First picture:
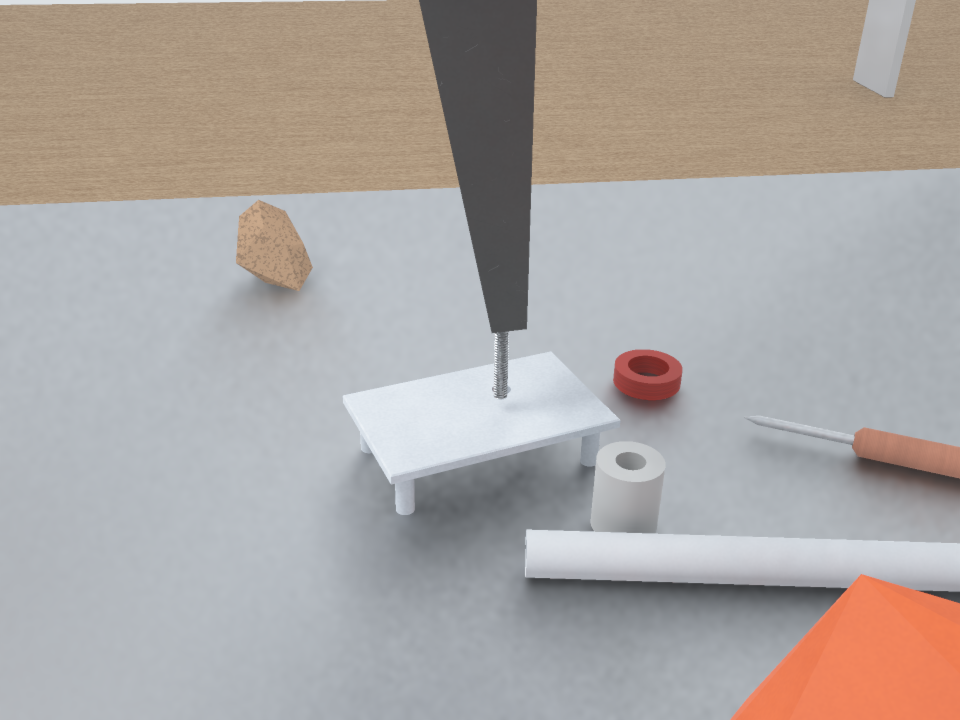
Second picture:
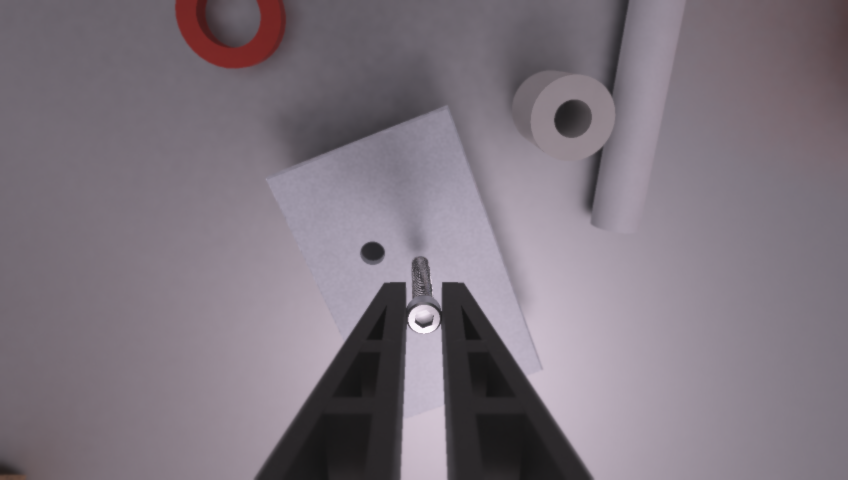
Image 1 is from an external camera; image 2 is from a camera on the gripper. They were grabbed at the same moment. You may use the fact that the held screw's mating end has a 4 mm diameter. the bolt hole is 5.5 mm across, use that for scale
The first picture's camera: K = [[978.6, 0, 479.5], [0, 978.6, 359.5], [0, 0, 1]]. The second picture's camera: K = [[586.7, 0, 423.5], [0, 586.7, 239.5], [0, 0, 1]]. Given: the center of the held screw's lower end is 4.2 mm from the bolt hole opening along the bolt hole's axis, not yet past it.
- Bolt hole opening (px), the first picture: (501, 389)
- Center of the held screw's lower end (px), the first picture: (500, 396)
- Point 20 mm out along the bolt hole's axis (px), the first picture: (503, 327)
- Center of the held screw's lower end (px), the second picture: (420, 264)
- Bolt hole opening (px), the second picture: (372, 253)
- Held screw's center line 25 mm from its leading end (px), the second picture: (423, 315)
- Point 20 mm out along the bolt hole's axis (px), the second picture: (368, 289)
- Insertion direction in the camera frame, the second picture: [-0.05, -0.31, 0.95]
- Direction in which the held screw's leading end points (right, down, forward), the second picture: [-0.03, -0.32, 0.95]
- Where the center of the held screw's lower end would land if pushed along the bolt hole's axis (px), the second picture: (419, 257)
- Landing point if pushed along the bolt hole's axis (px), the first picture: (499, 409)
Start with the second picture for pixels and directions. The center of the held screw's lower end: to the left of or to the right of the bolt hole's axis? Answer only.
Right
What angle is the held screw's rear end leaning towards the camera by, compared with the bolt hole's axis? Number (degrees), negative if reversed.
0
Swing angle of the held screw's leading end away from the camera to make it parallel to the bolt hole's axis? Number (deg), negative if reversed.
0
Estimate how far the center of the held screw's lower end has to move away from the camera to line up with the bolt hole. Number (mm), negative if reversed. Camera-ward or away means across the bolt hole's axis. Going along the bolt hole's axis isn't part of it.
-1.0
